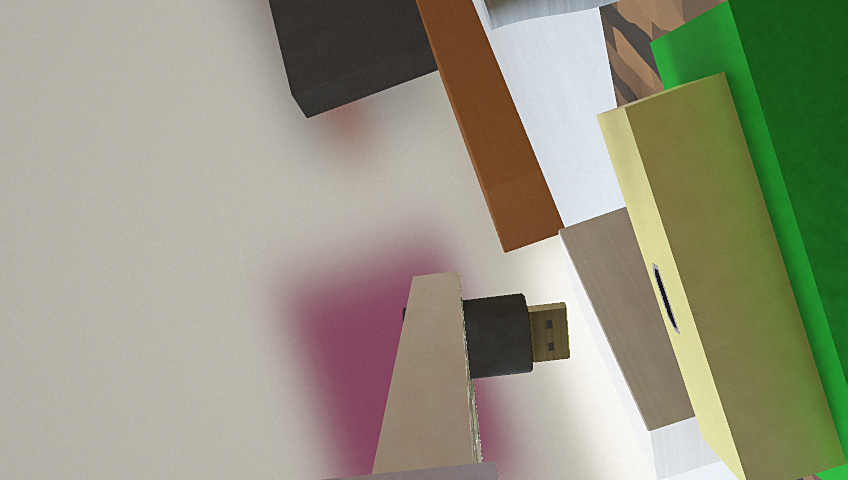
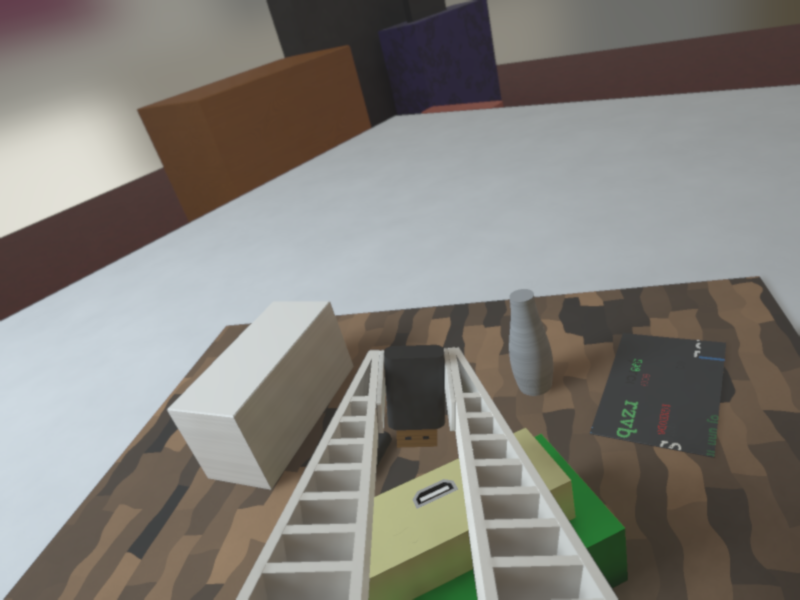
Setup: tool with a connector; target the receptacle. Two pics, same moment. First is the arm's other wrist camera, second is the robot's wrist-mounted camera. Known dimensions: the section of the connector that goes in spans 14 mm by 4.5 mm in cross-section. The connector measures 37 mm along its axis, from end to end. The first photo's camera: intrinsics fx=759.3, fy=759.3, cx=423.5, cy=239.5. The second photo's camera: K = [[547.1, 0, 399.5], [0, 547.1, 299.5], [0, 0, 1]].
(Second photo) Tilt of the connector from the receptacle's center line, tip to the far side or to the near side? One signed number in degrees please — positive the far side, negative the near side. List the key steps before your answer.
Tip at [417, 443]
30 mm back along its center line: [414, 371]
If it were straight, that would be at [396, 377]
The difference has a component of 2.3 px to the far side
At about 1.86 px/mm, that's 2.3 / 1.86 = 1.2 mm
Its back end leans asin(1.2 / 30) = 2° that way, so its tip points to the near side
Answer: -2
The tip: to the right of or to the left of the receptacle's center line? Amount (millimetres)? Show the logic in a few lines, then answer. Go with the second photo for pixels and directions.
Tip at [417, 443], receptacle at [434, 492]
Gap along the axis ≈ 23.0 mm
Pushed straight in, it lands at [431, 487]
Its miss has a component of 1.6 px left
Scale that way ≈ 2.71 px/mm
Offset = 1.6 / 2.71 = 0.6 mm
Answer: Left, 0.6 mm
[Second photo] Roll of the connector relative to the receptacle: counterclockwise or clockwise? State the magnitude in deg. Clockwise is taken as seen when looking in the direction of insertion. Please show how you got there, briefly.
Across its tip, its midline runs from [397, 444] to [437, 442]
Matched to the receptacle, that would run from [398, 448] to [435, 438]
So it's rolled about 19° clockwise
Answer: Clockwise, 19°
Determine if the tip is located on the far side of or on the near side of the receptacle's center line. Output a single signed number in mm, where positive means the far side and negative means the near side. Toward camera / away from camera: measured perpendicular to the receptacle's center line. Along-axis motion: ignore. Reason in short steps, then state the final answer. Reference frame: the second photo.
The second photo: tip at [417, 443], receptacle at [434, 492]
The first photo: tip at [567, 328], receptacle at [664, 297]
Let g be the gap along the axis, d the offset away from the second photo's camera, and s the offset to the right in the second photo
s ≈ -0.6 mm
In the second photo it looks 17.1 mm out along the axis: 0.66 g + 0.75 d = 17.1
In the first photo it looks 23.1 mm out along the axis: 0.98 g + 0.17 d - 0.08 s = 23.1
Solving: g = 23.1 mm, d = 2.5 mm
Answer: 2.5
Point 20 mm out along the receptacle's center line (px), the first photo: [581, 325]
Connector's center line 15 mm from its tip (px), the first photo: [503, 335]
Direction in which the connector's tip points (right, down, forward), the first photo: [0.99, -0.12, -0.06]
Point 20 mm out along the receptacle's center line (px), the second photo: [422, 453]
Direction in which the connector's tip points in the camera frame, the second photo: [0.04, 0.90, 0.43]
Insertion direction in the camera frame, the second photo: [0.24, 0.84, 0.49]
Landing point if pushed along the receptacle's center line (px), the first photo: [662, 296]
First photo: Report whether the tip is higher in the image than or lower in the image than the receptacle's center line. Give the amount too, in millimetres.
Higher, 0.5 mm
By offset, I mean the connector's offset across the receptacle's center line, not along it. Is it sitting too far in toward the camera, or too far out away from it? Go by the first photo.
Too far out away from it
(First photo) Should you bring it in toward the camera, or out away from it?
In toward the camera
